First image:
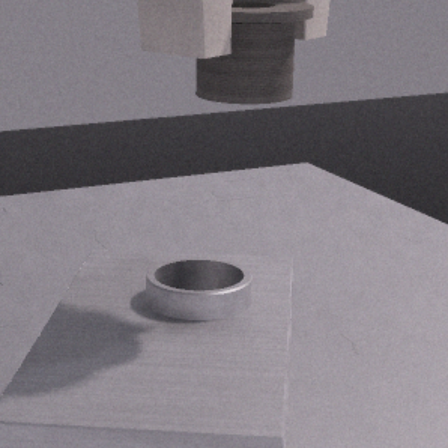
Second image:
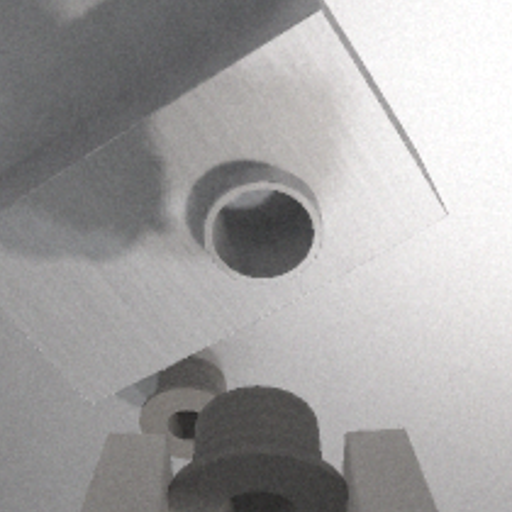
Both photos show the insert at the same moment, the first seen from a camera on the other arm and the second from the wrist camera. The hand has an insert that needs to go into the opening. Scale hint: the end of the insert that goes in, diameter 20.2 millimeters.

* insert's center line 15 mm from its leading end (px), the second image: [257, 499]
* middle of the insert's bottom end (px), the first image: [244, 94]
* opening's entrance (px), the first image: [199, 274]
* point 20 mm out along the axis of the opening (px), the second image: [264, 289]
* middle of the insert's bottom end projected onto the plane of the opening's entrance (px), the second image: [255, 289]

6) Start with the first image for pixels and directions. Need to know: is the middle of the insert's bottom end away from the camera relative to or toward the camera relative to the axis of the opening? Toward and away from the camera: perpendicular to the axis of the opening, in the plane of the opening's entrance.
toward
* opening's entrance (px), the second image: [263, 235]

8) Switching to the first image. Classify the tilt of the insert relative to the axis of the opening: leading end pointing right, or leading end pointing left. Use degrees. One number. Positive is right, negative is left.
-1
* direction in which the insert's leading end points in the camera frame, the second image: [0.00, -0.37, 0.93]
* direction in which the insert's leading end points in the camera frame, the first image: [-0.01, 0.95, 0.31]
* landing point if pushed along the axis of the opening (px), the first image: [240, 289]
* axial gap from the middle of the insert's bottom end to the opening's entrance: 43 mm
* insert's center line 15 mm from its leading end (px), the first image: [246, 22]
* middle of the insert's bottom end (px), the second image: [256, 431]

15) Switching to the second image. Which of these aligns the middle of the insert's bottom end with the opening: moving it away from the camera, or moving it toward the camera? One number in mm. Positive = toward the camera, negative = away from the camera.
13

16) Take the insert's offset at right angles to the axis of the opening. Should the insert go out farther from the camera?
No

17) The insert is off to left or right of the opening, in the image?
Left
